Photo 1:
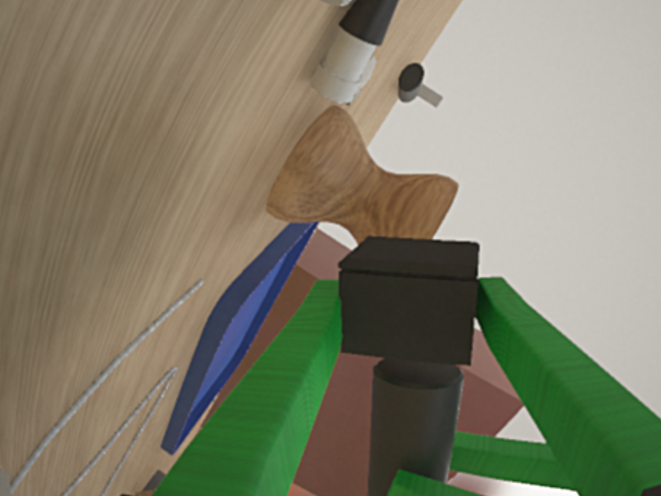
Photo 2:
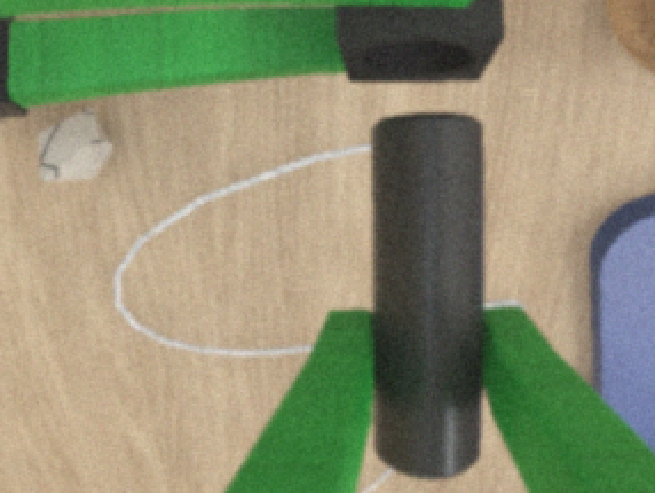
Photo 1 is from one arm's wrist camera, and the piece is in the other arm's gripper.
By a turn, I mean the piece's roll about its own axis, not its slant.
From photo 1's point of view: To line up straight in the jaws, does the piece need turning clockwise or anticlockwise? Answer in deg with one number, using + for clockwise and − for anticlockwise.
5
